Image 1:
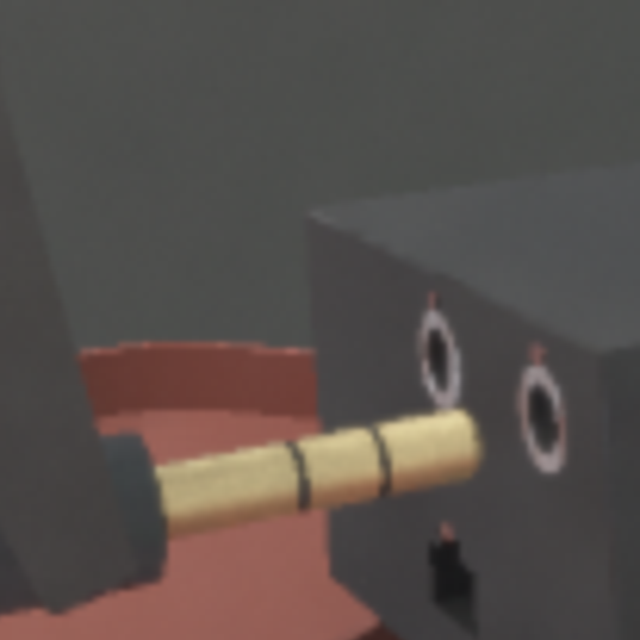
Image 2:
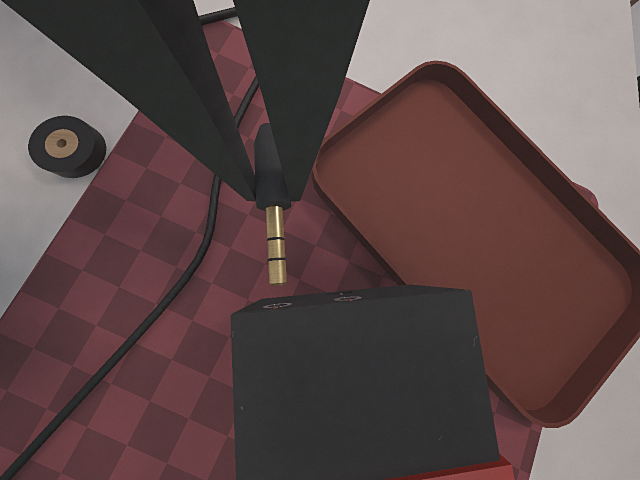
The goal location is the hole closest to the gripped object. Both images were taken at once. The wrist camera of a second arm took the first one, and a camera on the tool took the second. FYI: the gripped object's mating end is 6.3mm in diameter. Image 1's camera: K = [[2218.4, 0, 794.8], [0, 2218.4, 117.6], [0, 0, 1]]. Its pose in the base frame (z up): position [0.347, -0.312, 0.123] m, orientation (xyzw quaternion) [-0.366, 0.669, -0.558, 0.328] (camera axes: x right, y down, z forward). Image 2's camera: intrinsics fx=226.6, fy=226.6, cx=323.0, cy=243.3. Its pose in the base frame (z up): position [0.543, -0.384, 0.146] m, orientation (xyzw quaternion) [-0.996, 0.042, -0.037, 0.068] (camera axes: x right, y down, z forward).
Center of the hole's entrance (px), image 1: [542, 418]
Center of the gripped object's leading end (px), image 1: [471, 442]
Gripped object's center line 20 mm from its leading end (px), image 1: [259, 484]
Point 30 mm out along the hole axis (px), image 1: [227, 480]
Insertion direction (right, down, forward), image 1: [0.86, -0.11, 0.51]
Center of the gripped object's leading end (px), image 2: [278, 285]
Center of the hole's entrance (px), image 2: [277, 305]
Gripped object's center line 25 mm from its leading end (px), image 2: [274, 219]
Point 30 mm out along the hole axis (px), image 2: [272, 223]
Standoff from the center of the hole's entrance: 7.0 mm
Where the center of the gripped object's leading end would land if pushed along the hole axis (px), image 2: [279, 304]
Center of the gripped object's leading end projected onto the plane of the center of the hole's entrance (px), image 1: [541, 429]
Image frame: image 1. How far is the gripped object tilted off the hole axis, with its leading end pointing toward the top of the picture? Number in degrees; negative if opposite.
0
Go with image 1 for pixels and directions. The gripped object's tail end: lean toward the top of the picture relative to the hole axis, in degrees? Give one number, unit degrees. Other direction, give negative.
0
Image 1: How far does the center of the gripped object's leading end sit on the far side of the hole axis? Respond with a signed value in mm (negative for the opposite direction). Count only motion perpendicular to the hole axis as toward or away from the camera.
0.8
